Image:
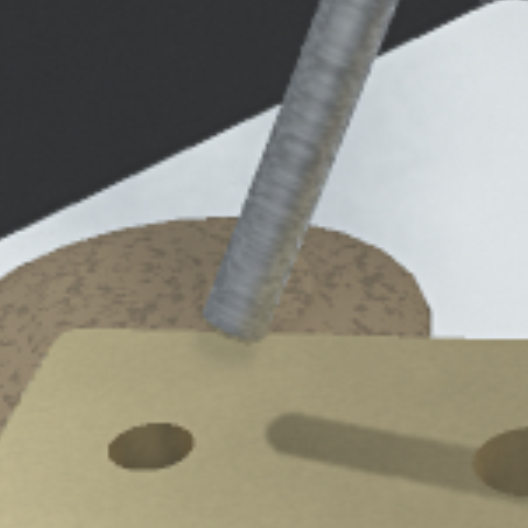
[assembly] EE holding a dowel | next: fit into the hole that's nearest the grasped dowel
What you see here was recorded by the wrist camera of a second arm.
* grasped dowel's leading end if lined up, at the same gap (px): (138, 375)
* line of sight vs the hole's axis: 58 degrees
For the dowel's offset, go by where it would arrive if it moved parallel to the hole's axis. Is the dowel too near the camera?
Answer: No
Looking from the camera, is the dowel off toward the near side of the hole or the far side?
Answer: Far side
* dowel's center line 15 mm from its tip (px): (296, 163)
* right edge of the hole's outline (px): (194, 440)
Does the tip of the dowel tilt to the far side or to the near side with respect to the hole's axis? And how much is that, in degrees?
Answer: 9 degrees to the near side
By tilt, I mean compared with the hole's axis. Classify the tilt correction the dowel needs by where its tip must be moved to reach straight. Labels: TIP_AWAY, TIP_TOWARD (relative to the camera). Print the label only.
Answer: TIP_AWAY
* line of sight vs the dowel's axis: 73 degrees
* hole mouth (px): (150, 446)
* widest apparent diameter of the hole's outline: 87 px
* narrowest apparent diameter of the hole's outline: 47 px
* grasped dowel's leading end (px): (231, 331)
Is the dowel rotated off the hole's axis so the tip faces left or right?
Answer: left
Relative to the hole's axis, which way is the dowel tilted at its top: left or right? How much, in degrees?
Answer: 28 degrees right
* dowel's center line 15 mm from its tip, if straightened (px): (208, 162)
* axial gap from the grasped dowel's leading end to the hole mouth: 6.9 mm
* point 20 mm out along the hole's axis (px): (112, 227)
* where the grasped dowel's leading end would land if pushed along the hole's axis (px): (240, 402)
